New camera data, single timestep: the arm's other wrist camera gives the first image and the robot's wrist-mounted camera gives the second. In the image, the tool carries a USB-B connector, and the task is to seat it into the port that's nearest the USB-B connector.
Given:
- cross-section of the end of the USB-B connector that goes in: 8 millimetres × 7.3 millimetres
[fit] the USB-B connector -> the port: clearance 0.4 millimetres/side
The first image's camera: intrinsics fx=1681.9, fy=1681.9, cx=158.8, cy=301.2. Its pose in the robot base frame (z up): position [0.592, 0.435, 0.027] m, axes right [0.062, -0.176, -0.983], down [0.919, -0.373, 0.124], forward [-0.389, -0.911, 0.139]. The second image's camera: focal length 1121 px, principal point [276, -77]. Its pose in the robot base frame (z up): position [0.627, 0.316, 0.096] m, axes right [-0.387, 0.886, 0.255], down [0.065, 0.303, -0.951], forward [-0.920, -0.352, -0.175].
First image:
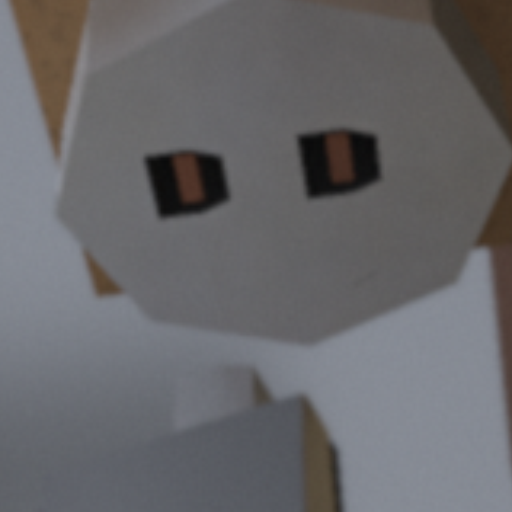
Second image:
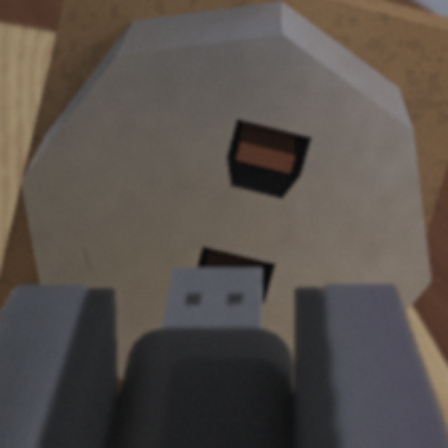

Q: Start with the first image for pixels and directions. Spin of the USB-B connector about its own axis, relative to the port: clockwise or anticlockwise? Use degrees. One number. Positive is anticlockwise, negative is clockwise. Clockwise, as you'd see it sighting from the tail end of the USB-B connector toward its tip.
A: 15

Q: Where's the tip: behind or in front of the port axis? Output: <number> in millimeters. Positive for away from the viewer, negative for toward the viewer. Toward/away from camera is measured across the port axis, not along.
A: 2.8

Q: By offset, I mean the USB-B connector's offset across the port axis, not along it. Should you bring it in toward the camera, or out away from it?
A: In toward the camera

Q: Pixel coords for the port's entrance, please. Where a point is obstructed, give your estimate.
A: [188, 183]

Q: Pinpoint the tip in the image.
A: [228, 392]

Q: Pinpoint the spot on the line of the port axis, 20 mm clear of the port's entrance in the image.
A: [188, 315]

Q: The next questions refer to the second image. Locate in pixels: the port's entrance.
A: [265, 160]

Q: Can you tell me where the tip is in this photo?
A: [217, 304]

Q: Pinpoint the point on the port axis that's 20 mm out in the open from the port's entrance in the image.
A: [264, 241]

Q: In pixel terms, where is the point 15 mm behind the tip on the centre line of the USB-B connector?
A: [208, 404]

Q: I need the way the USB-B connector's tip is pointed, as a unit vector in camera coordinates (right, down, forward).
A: [0.00, -0.18, 0.98]

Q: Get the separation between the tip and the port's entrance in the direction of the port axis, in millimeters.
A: 27.5 mm

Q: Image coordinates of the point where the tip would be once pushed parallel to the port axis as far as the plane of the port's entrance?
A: [229, 179]

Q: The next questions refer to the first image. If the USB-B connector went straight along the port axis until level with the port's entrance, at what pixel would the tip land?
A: [224, 203]
